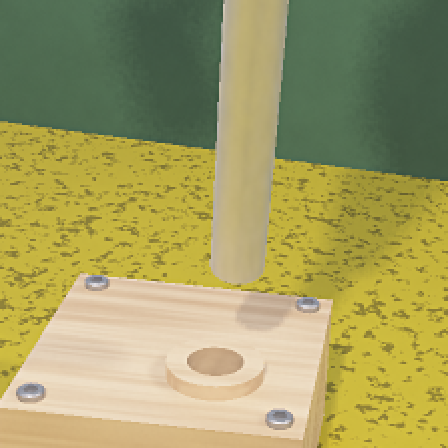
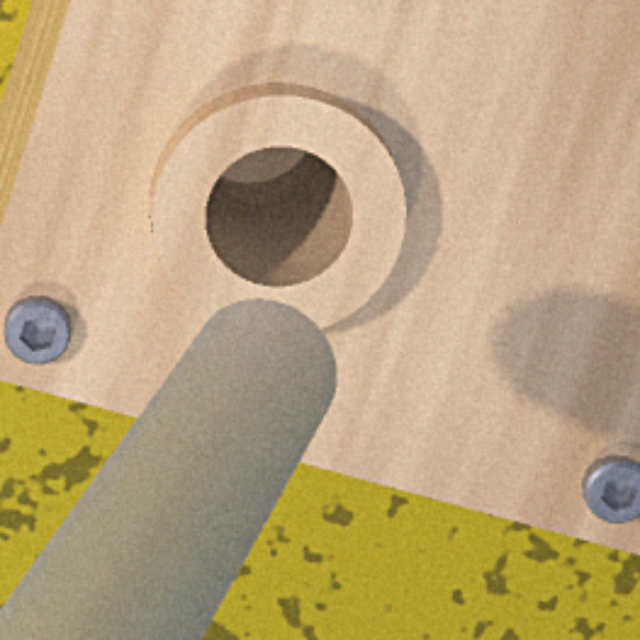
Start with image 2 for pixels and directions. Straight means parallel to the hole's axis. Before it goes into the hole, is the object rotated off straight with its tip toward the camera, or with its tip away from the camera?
It's rotated with its tip away from the camera.
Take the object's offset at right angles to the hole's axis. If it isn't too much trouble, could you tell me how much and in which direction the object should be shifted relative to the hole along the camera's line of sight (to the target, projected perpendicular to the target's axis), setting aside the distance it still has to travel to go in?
2.4 mm toward the camera
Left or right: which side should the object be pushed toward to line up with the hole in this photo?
right
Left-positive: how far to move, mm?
-4.2 mm
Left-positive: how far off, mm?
4.2 mm
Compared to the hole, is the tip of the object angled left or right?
Right.
